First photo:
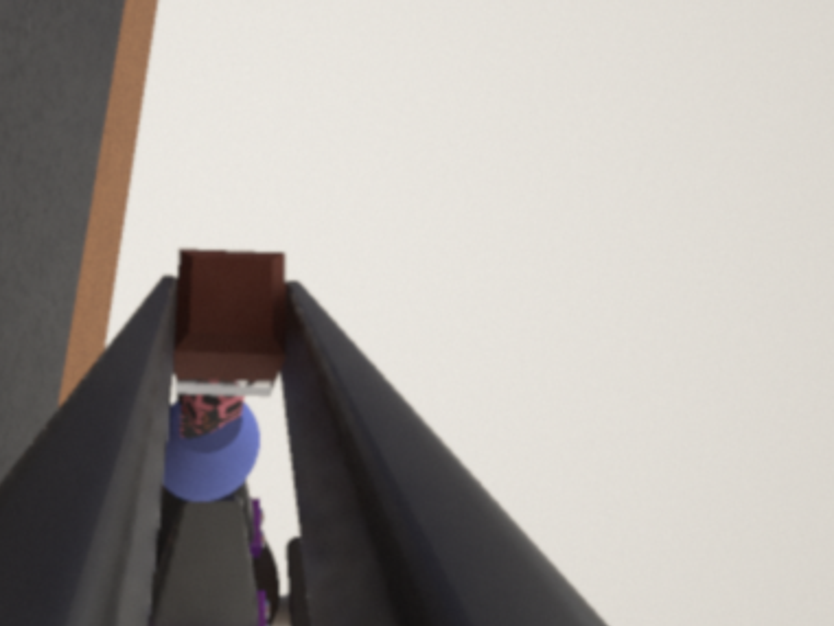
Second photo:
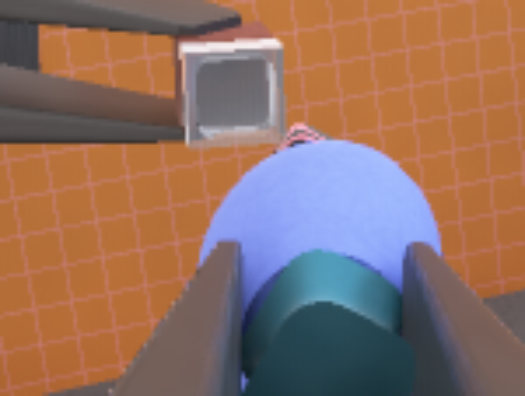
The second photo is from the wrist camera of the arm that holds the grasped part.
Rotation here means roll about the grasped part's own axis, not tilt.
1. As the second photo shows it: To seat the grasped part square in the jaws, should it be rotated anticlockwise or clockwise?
Anticlockwise
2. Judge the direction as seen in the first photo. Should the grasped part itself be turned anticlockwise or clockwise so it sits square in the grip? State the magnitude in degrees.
29 deg clockwise
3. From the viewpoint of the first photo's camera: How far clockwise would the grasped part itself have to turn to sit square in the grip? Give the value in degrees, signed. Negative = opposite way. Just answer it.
29
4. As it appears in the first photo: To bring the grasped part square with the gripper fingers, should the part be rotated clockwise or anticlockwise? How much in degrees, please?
29 deg clockwise
